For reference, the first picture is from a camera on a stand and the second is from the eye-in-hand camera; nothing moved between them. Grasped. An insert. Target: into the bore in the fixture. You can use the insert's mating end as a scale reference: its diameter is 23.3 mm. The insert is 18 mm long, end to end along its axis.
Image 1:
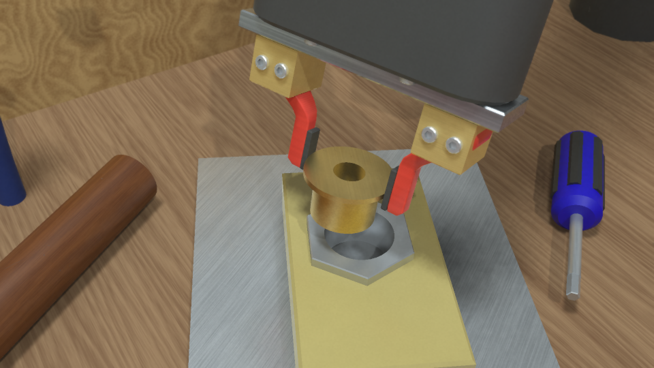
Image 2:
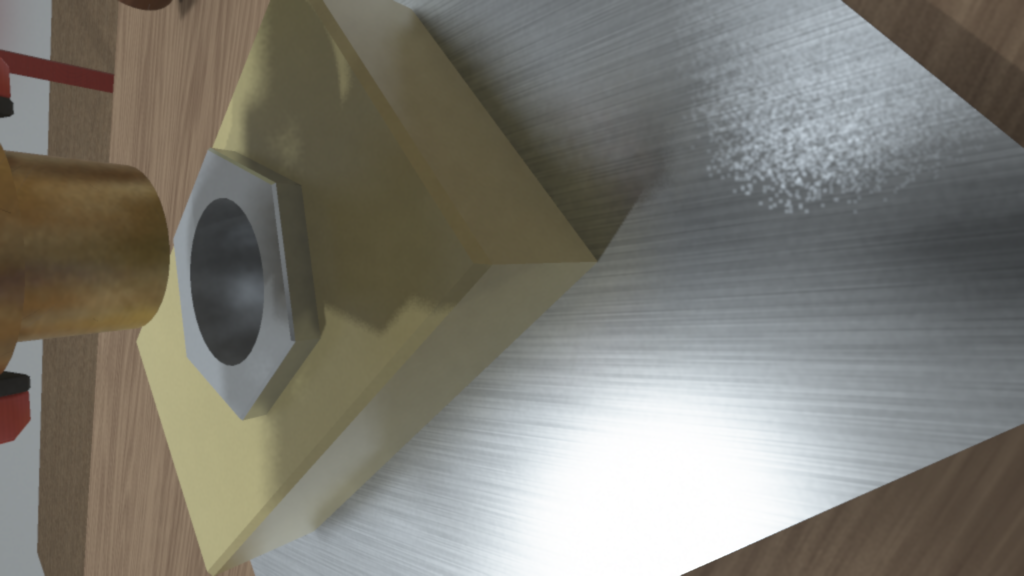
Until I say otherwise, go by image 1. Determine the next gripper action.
Swing the insert's tail end 4° left and 7° closer to the camera, pivoting on its leading end. Shift the insert 6.8 mm right and 1.2 mm farther from the camera. Then push it straight in.

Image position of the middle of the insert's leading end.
[342, 212]

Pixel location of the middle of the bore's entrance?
[359, 233]

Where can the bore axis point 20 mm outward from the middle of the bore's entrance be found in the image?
[363, 194]

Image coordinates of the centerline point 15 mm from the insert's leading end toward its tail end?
[348, 178]

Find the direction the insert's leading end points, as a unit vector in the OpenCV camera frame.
[-0.12, 0.80, 0.58]

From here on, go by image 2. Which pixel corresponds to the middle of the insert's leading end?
[126, 247]

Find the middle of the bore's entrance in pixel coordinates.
[223, 282]

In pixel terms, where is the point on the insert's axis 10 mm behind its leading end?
[36, 247]

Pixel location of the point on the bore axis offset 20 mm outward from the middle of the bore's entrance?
[55, 289]

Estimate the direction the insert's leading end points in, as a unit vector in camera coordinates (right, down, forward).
[0.51, -0.06, 0.86]

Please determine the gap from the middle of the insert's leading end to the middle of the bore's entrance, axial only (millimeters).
11.2 mm

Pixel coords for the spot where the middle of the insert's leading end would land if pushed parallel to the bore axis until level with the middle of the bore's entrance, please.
[210, 248]

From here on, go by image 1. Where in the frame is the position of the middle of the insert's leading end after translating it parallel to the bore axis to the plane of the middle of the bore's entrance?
[340, 233]
